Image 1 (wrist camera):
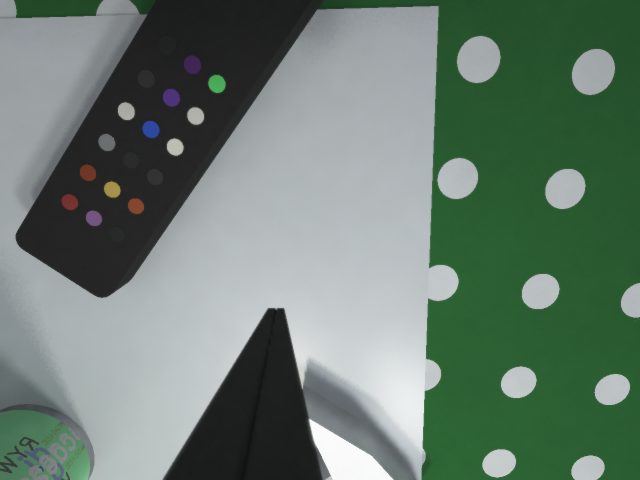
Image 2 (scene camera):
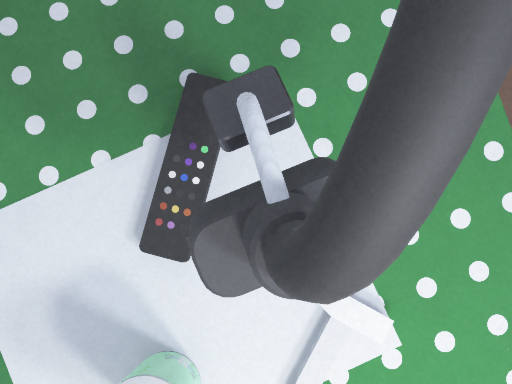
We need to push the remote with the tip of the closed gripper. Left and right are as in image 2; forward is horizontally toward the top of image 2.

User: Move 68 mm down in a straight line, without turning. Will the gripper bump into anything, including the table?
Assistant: No.
